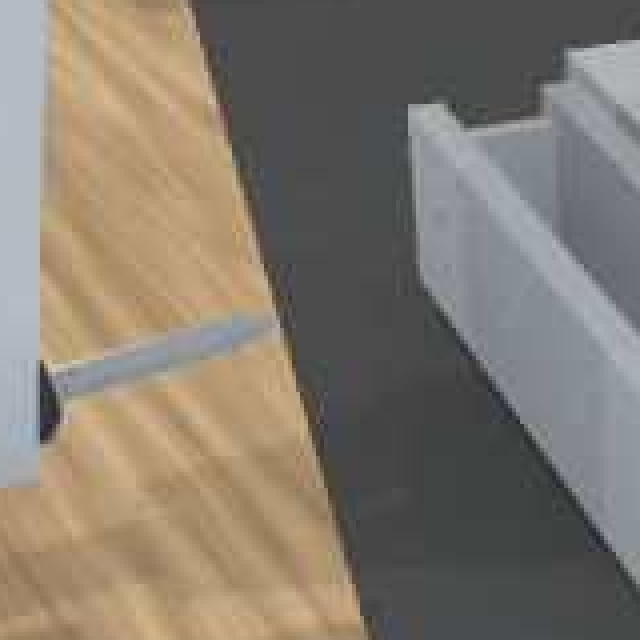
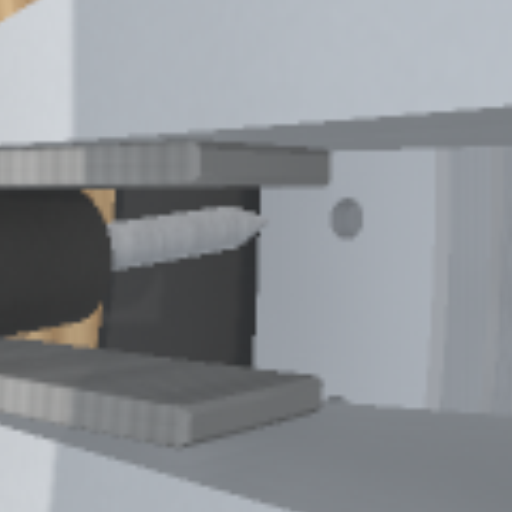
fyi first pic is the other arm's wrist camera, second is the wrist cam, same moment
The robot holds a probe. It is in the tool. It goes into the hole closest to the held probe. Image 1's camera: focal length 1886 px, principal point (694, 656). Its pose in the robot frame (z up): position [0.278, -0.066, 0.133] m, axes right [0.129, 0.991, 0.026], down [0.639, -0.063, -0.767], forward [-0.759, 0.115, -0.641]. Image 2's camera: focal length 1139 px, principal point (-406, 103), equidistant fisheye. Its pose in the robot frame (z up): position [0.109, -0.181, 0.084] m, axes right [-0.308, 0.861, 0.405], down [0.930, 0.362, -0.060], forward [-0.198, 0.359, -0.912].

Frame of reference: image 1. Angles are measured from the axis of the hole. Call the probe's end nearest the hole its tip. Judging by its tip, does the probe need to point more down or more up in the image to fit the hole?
down
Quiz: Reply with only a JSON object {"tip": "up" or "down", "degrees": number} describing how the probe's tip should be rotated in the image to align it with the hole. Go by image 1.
{"tip": "down", "degrees": 5}
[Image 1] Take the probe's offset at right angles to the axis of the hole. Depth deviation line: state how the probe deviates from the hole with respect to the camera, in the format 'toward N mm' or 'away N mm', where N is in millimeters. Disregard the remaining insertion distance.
toward 2.8 mm
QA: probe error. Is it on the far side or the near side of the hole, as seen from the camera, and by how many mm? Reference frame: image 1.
Near side, 2.8 mm
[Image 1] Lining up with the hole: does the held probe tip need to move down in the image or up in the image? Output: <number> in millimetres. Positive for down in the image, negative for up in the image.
+4.7
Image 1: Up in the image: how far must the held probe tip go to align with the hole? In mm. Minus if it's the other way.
-4.7
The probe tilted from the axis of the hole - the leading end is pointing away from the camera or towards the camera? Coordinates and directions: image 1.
away
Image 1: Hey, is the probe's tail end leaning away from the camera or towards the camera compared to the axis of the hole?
towards
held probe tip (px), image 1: (279, 317)
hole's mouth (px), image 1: (505, 313)
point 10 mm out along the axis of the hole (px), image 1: (427, 329)
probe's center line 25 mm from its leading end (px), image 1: (67, 381)
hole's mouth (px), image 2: (346, 218)
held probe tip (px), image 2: (266, 221)
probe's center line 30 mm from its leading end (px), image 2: (54, 255)
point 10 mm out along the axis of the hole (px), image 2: (306, 219)
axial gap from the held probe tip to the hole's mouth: 27.6 mm
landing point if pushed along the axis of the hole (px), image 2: (385, 219)
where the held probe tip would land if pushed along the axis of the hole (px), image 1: (503, 274)
